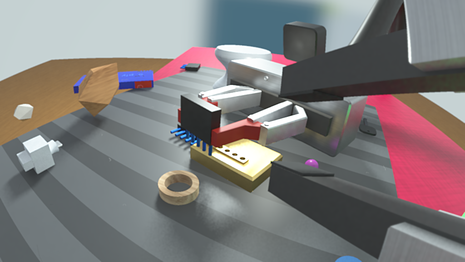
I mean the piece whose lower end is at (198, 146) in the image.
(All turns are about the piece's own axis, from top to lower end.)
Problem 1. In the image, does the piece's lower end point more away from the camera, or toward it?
Away
